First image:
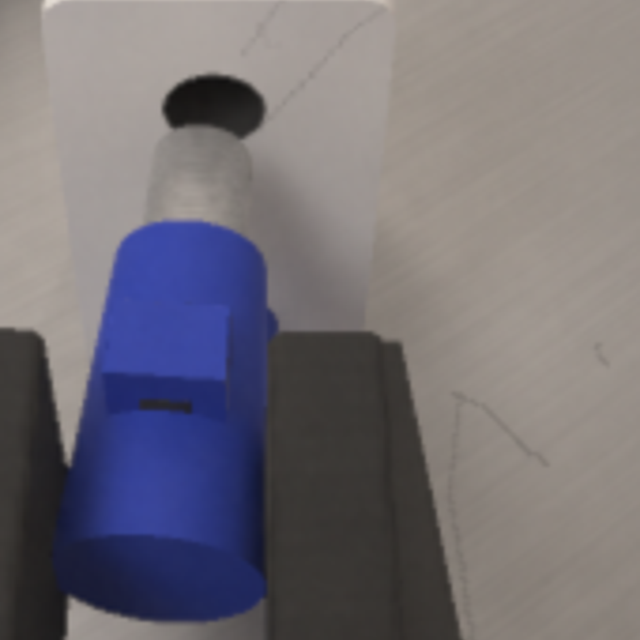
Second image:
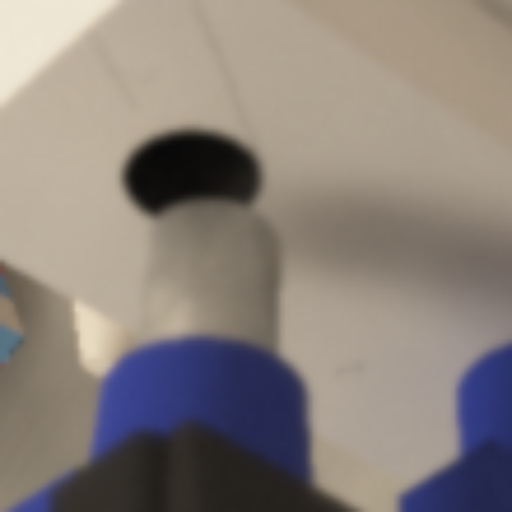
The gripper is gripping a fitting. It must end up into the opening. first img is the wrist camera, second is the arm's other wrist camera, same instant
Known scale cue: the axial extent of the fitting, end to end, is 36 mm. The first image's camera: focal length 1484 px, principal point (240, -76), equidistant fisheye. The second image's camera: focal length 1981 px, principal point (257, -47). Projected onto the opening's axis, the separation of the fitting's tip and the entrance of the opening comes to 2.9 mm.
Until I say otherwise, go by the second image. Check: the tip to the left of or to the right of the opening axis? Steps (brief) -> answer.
Tip at (212, 242), opening at (192, 178)
Gap along the axis ≈ 2.9 mm
Pushed straight in, it lands at (212, 205)
Its miss has a component of 20.6 px to the right
Scale that way ≈ 17.14 px/mm
Offset = 20.6 / 17.14 = 1.2 mm
So: right
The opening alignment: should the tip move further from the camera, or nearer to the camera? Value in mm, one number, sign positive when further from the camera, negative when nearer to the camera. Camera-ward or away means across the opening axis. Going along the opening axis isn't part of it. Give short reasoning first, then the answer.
The second image: tip at (212, 242), opening at (192, 178)
The first image: tip at (202, 157), opening at (214, 110)
Let g be the gap along the axis, d the offset away from the second image's camera, and s the offset to the right in the second image
s ≈ 1.2 mm
In the second image it looks 3.6 mm out along the axis: 0.72 g + 0.69 d = 3.6
In the first image it looks -0.8 mm across the axis (right is positive): -0.74 d + 0.67 s = -0.8
Solving: g = 2.9 mm, d = 2.2 mm
So: -2.2
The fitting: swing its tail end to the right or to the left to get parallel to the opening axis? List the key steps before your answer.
Tip at (212, 242)
10 mm back along its center line: (205, 387)
If it were straight, that would be at (213, 382)
The difference has a component of 7.7 px to the left
At about 18.59 px/mm, that's 7.7 / 18.59 = 0.4 mm
Its tail end leans asin(0.4 / 10) = 2° that way, so its tip points to the right
So: right
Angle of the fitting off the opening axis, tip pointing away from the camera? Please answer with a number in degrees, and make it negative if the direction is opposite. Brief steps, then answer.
Tip at (212, 242)
10 mm back along its center line: (205, 387)
If it were straight, that would be at (213, 382)
The difference has a component of 5.9 px further from the camera
At about 11.7 px/mm, that's 5.9 / 11.7 = 0.5 mm
Its tail end leans asin(0.5 / 10) = 3° that way, so its tip points nearer to the camera
So: -3
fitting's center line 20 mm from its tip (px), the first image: (179, 371)
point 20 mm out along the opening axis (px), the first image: (210, 319)
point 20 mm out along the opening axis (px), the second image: (189, 468)
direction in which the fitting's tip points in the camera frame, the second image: [0.02, -0.68, 0.74]
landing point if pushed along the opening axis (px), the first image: (203, 130)
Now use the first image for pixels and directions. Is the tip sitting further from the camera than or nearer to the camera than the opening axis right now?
further
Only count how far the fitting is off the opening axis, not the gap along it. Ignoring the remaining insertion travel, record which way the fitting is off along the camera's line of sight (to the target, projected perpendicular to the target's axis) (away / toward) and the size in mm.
Away, 2.4 mm
